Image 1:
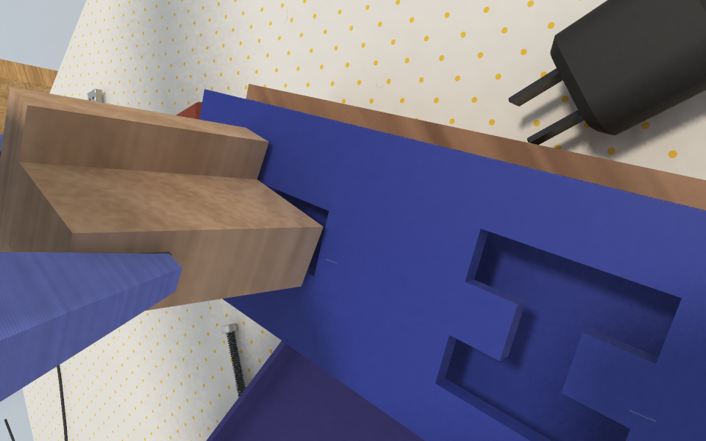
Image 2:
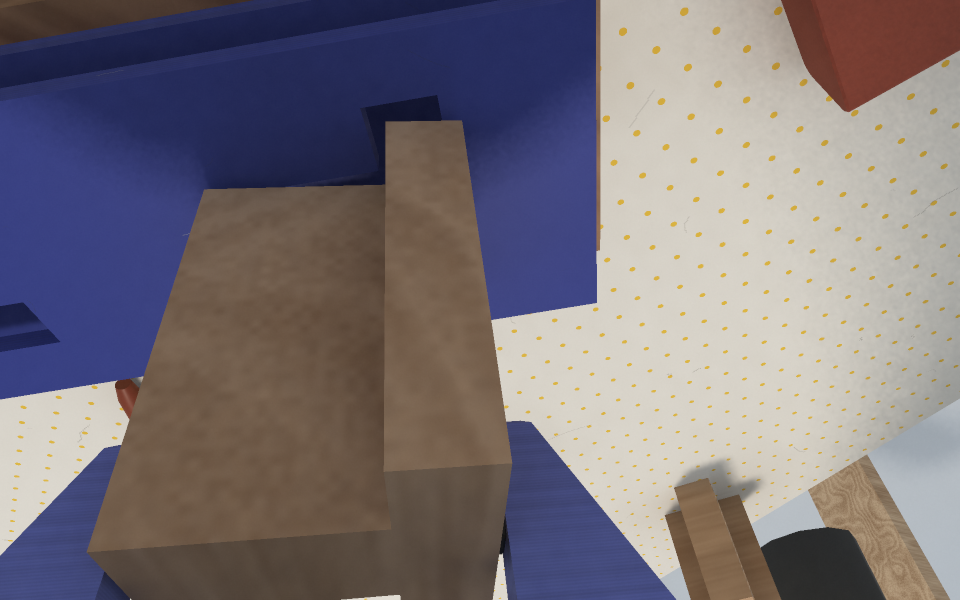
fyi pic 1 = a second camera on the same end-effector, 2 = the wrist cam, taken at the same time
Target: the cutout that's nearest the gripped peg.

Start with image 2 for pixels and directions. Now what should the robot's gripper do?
Turn the gripped peg 10° counterclockwise, as seen from its back end. Then slide it straight in.
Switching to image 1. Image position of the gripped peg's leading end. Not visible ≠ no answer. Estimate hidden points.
[266, 221]
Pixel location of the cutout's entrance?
[271, 220]
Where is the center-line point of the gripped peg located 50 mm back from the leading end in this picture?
[57, 223]
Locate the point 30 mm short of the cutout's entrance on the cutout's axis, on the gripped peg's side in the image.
[167, 221]
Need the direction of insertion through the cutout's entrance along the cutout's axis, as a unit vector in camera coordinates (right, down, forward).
[0.64, -0.01, 0.77]
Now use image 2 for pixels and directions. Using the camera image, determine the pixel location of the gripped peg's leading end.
[341, 228]
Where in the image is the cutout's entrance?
[341, 222]
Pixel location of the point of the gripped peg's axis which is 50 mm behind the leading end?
[317, 524]
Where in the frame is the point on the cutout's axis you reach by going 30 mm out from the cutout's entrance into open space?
[330, 366]
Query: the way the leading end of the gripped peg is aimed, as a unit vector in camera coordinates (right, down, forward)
[-0.10, -0.72, 0.69]
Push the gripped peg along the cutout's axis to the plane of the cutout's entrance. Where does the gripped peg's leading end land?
[341, 221]
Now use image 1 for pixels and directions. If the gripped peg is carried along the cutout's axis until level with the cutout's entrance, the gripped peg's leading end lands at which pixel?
[271, 221]
